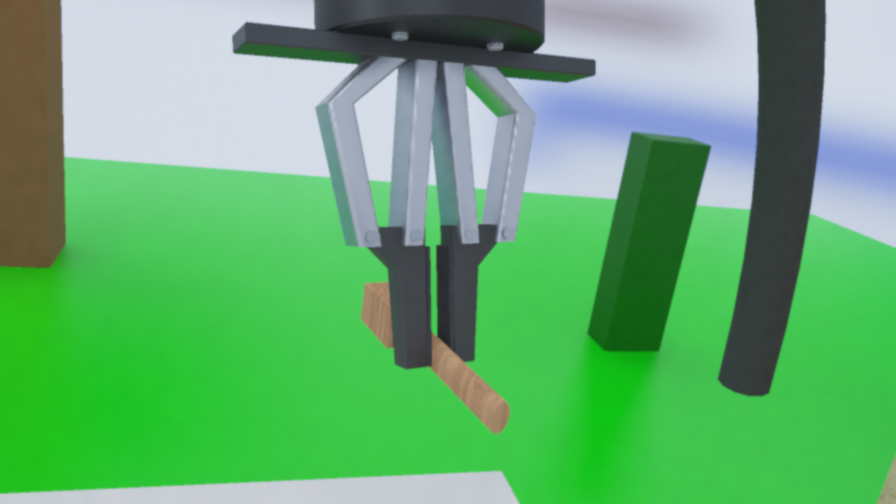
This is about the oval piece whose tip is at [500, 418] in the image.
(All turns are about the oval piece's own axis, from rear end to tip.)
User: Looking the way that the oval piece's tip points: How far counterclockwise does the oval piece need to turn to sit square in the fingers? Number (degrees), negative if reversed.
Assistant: -1
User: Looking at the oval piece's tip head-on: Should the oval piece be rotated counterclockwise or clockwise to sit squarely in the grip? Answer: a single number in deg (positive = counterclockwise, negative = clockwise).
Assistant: 1
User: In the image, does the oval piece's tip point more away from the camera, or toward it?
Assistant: Toward
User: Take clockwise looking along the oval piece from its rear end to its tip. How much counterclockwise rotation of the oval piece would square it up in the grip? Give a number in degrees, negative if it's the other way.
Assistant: -1
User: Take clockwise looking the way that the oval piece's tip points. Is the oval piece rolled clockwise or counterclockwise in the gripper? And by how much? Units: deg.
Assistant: Counterclockwise, 1°
